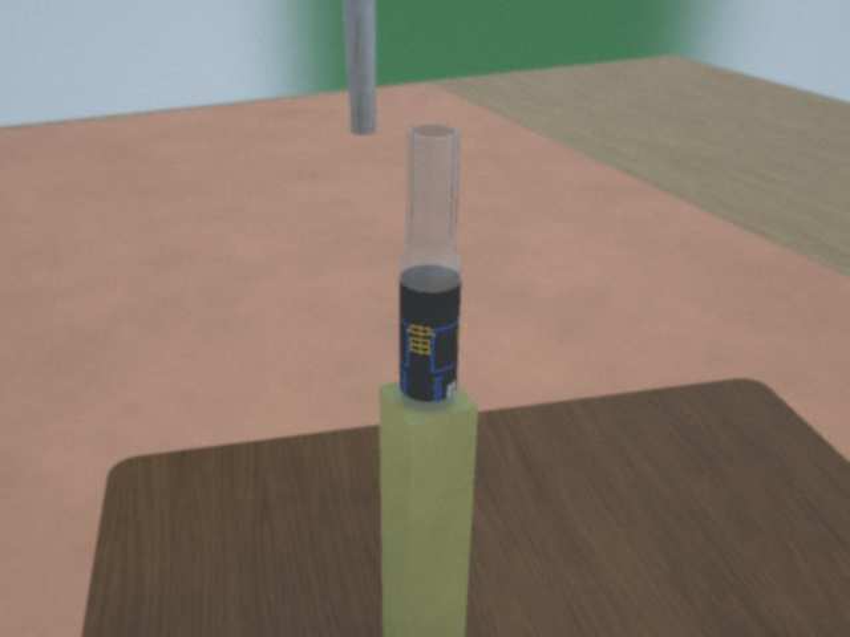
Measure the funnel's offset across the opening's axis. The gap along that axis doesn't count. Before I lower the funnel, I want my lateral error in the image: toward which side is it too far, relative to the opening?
The left.

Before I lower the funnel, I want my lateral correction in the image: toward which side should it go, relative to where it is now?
The right.

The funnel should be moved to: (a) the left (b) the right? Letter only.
b

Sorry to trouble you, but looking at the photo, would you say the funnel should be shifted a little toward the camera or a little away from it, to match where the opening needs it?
away

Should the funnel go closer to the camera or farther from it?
Farther
